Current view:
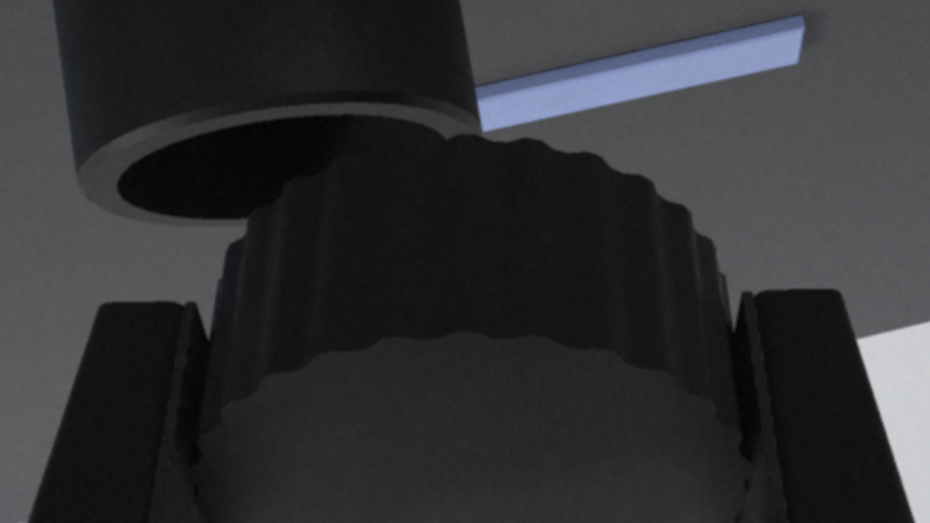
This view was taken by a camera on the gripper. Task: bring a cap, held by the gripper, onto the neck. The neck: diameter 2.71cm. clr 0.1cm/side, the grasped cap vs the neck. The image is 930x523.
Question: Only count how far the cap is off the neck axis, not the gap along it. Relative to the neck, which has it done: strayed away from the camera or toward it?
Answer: toward

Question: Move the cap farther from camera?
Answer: Yes

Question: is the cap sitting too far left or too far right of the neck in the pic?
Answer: too far right

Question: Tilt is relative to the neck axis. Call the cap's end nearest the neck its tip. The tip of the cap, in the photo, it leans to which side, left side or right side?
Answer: right

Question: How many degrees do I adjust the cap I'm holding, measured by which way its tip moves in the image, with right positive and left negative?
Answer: -10°

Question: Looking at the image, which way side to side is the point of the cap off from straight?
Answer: Right

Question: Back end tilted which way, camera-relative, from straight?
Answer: Toward the camera.

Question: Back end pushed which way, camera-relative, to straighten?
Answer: Away from the camera.

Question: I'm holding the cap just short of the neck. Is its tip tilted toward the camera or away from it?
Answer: Away from the camera.
